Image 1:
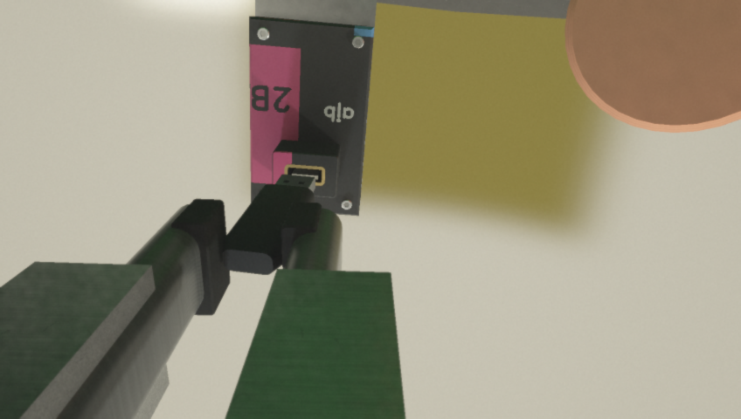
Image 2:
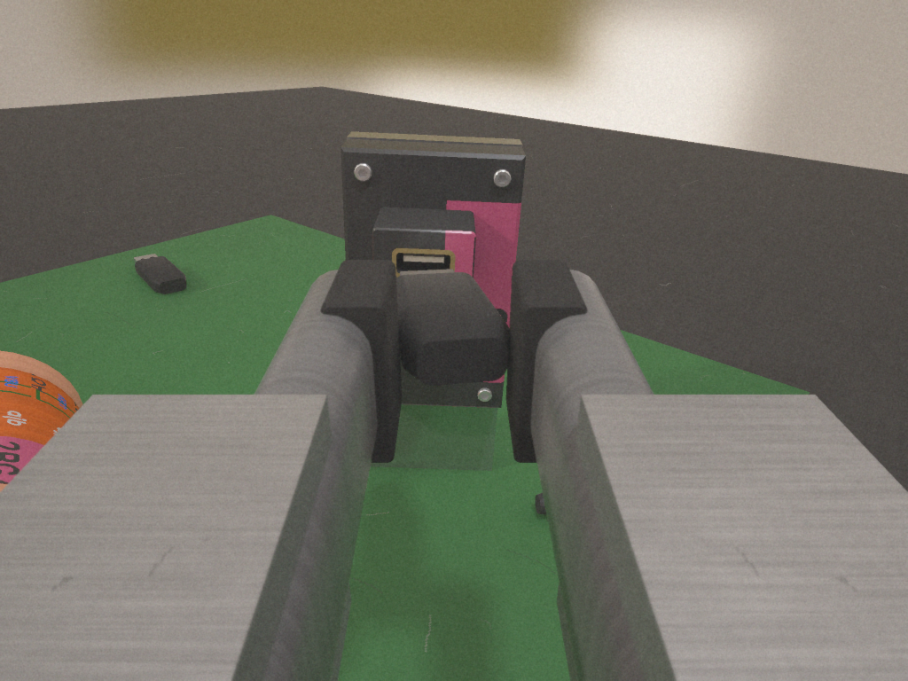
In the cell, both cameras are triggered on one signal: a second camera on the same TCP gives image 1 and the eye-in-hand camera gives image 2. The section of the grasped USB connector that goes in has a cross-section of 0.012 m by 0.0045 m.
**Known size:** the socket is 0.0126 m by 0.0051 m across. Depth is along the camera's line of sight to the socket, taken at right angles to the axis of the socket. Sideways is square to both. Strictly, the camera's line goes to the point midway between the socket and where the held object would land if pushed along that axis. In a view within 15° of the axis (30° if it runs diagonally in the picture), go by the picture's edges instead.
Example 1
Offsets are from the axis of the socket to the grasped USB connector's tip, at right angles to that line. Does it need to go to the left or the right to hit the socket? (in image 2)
left
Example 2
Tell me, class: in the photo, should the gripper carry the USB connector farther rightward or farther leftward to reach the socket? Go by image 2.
It should carry it farther leftward.
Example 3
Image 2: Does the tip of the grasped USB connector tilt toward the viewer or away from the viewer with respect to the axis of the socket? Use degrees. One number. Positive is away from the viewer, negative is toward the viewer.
9
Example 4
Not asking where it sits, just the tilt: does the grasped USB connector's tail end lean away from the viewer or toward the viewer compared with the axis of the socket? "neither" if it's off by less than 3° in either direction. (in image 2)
Toward
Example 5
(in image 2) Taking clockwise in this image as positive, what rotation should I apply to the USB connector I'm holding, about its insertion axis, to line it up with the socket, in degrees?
+3°
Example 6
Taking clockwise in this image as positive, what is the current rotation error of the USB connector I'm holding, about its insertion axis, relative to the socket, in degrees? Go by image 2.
-3°
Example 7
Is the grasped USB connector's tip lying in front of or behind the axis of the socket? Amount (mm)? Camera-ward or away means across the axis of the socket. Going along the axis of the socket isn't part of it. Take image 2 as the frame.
Behind, 0.4 mm
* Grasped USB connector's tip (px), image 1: (298, 180)
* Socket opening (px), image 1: (304, 175)
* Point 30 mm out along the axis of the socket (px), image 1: (293, 204)
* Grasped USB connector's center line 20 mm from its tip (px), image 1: (281, 208)
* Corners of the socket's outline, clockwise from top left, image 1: (287, 167), (322, 169), (321, 182), (287, 180)
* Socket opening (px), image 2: (423, 264)
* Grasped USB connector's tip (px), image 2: (426, 279)
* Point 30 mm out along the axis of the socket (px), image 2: (416, 320)
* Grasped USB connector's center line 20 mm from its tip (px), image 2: (438, 305)
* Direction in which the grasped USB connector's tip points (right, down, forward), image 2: [-0.15, -0.34, 0.93]
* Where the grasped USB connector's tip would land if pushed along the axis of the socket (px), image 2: (428, 266)
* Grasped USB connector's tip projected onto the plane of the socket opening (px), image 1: (301, 173)
